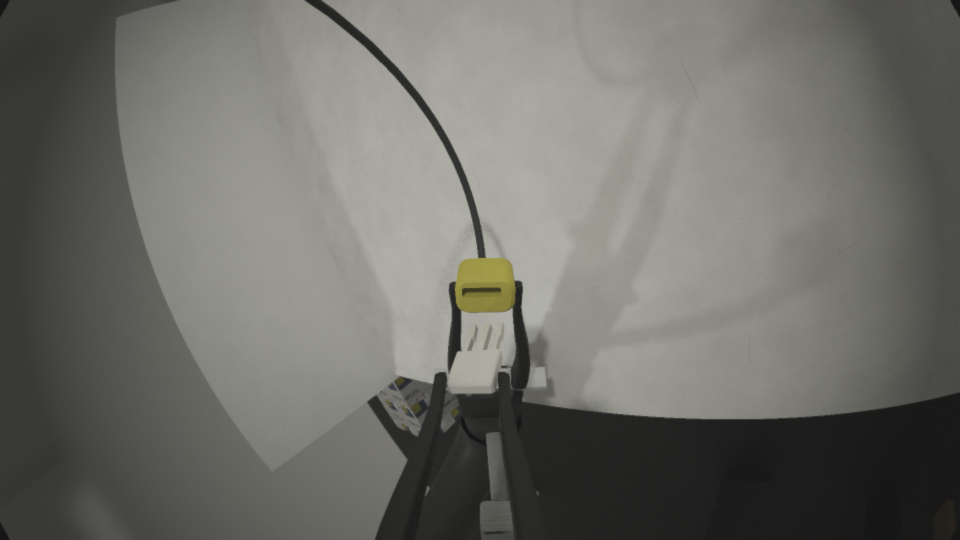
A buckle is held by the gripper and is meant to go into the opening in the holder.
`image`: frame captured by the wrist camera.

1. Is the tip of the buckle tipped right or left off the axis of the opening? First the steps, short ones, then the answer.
Tip at [488, 325]
30 mm back along its center line: [475, 369]
If it were straight, that would be at [488, 366]
The difference has a component of 12.8 px left
At about 2.23 px/mm, that's 12.8 / 2.23 = 5.7 mm
Its rear end leans asin(5.7 / 30) = 11° that way, so its tip points right
Answer: right
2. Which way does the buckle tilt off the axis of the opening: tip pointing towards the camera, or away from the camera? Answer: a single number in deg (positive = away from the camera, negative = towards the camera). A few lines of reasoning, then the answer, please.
Tip at [488, 325]
30 mm back along its center line: [475, 369]
If it were straight, that would be at [488, 366]
The difference has a component of 4.5 px away from the camera
At about 1.55 px/mm, that's 4.5 / 1.55 = 2.9 mm
Its rear end leans asin(2.9 / 30) = 6° that way, so its tip points towards the camera
Answer: -6
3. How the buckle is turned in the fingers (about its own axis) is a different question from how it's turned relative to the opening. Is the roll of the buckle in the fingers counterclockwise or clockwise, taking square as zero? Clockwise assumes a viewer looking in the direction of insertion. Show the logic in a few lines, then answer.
Across its tip, its midline runs from [474, 326] to [503, 324]
Square in the fingers, that would run from [473, 323] to [504, 327]
So it's rolled about 16° counterclockwise
Answer: counterclockwise
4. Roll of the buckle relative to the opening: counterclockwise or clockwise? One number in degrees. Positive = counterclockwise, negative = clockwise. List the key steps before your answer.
Across its tip, its midline runs from [474, 326] to [503, 324]
Matched to the opening, that would run from [473, 323] to [504, 327]
So it's rolled about 15° counterclockwise
Answer: +15
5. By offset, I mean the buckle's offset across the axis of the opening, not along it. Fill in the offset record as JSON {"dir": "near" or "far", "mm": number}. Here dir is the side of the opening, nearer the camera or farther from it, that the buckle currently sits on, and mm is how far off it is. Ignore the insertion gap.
{"dir": "far", "mm": 17.3}
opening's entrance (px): [481, 292]
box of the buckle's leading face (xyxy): [472, 321, 504, 329]
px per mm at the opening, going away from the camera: 1.7
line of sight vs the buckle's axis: 45°
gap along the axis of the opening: 4.5 mm
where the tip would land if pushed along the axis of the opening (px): [488, 320]
